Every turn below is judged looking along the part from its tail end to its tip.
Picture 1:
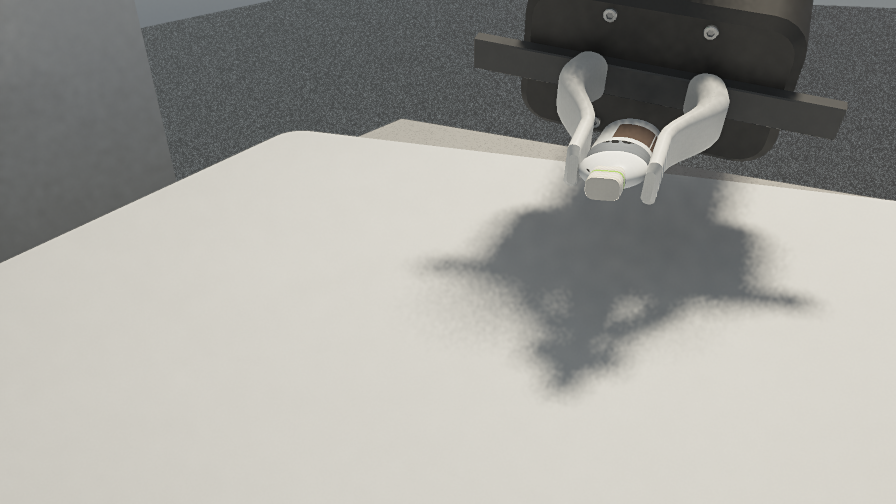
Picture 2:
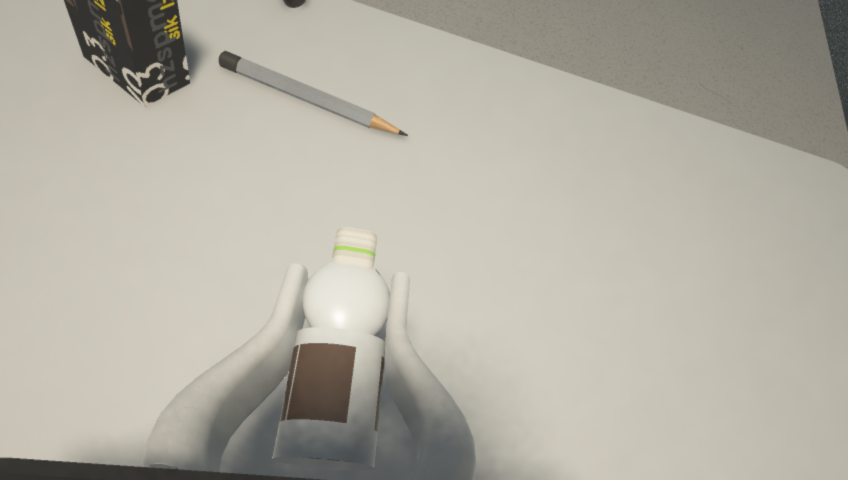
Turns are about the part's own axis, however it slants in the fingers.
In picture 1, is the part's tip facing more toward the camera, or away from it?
toward
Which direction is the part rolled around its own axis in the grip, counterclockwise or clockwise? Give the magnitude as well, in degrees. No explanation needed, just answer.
clockwise, 9°
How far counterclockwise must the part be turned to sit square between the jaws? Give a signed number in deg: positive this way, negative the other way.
+9
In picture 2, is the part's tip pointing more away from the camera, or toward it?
away
